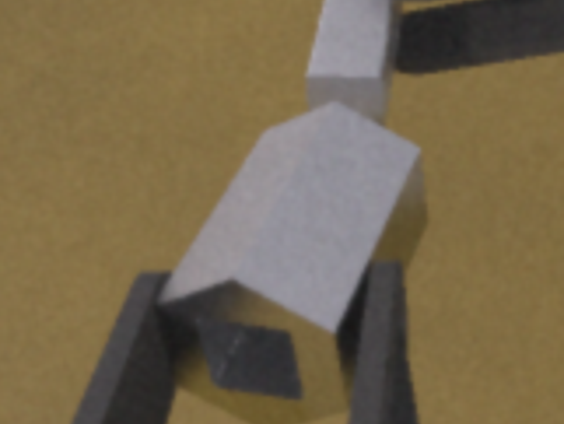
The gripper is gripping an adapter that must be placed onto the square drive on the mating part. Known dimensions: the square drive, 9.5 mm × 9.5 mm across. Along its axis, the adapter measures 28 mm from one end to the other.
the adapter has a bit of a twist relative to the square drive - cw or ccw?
ccw
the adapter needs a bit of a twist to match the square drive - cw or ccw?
cw
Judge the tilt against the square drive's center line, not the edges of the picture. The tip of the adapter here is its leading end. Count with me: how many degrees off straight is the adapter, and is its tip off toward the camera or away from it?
3.5 degrees, toward the camera.
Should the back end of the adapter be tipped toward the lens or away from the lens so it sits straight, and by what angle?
Toward the lens, 3.5°
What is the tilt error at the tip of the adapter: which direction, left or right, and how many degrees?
Right, 12.6°
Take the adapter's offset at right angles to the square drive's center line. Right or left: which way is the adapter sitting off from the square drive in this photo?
right
